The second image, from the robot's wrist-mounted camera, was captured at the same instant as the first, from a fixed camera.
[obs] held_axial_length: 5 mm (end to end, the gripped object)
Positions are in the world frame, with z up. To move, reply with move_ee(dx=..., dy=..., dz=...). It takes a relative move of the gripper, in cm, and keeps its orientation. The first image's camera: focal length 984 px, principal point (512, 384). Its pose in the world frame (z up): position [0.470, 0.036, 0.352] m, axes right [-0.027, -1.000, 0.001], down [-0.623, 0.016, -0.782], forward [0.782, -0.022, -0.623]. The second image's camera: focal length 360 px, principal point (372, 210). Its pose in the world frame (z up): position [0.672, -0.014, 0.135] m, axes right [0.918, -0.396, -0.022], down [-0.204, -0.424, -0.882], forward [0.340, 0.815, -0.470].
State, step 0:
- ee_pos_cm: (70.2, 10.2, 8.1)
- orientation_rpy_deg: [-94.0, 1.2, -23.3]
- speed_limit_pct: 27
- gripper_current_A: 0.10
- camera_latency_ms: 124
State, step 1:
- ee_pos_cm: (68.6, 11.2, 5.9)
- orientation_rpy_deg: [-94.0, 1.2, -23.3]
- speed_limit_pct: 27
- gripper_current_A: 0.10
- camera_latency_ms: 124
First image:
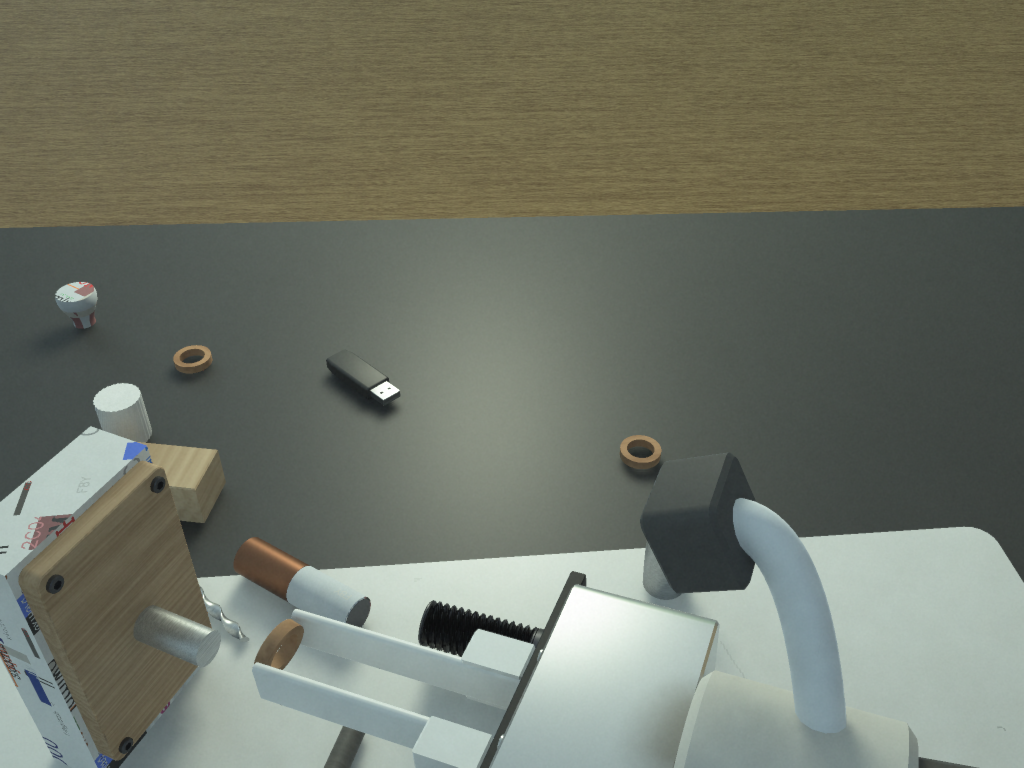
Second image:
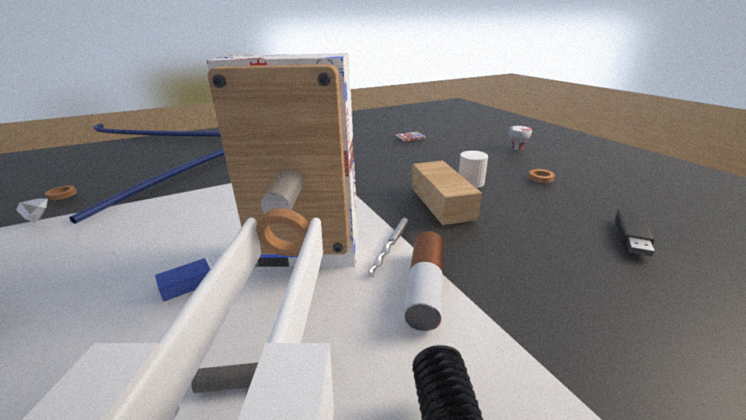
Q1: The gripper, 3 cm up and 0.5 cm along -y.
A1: move_ee(dx=0.0, dy=-0.5, dz=3.0)
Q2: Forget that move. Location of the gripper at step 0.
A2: (70.2, 10.2, 8.1)
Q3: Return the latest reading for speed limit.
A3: 27%
